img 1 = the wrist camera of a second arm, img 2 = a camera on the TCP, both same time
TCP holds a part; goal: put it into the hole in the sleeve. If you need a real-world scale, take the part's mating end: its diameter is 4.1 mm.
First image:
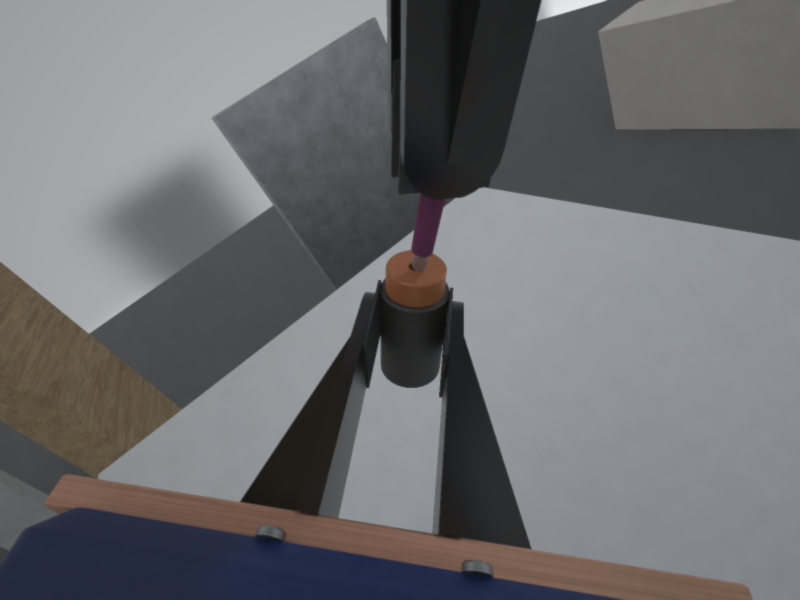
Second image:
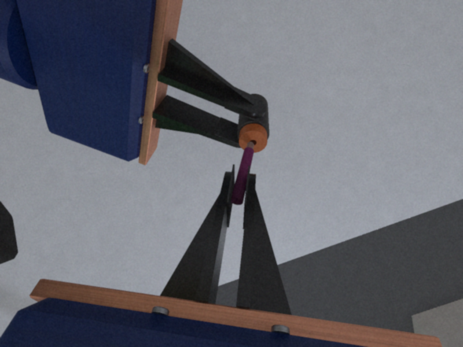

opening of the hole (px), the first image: (416, 266)
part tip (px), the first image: (418, 267)
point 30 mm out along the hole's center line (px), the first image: (423, 158)
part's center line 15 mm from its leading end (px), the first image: (427, 223)
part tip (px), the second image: (250, 143)
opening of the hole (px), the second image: (252, 142)
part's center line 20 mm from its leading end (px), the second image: (244, 168)
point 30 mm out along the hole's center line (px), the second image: (252, 180)
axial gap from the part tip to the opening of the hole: 0.4 mm
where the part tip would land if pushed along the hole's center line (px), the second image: (250, 142)
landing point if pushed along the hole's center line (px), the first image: (418, 268)
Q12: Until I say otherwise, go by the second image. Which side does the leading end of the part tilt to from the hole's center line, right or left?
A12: right
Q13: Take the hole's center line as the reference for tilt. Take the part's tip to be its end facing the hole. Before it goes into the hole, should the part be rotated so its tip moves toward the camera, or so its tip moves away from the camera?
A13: It should be rotated so its tip moves away from the camera.
